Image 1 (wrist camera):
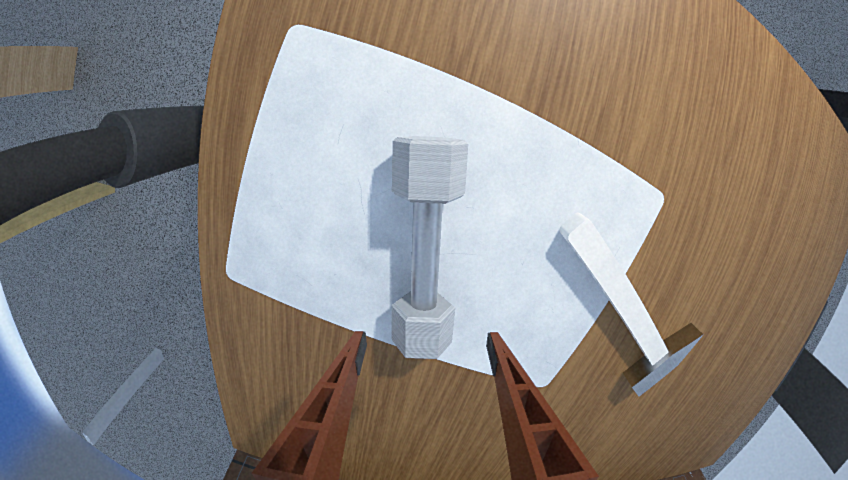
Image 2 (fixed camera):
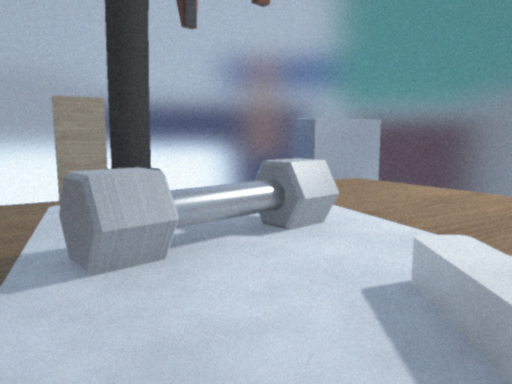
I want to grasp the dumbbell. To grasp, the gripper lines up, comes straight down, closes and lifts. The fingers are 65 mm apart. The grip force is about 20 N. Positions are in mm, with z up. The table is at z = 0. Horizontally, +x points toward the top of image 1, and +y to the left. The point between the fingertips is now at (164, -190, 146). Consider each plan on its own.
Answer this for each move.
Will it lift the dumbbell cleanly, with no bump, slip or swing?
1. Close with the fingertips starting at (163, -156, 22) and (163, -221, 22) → Yes
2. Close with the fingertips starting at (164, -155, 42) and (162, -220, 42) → No
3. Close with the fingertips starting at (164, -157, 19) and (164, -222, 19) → Yes
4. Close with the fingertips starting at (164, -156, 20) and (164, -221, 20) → Yes
